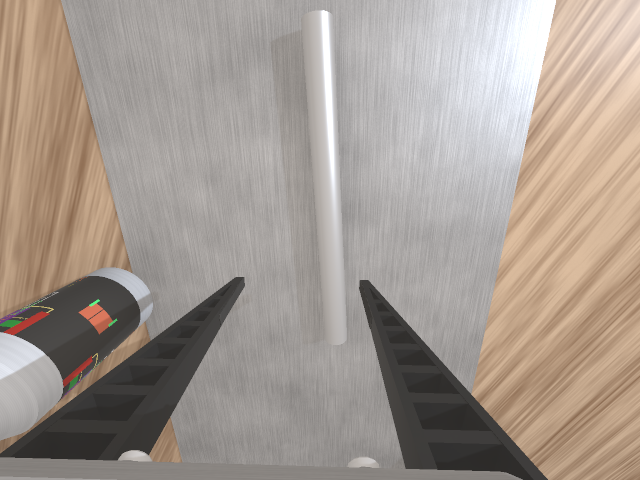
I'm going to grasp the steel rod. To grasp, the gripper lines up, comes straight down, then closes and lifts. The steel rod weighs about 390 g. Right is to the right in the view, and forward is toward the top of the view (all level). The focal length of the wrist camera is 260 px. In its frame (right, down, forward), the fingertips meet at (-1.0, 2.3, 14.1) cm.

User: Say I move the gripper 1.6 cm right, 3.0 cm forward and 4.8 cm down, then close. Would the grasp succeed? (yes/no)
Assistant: yes
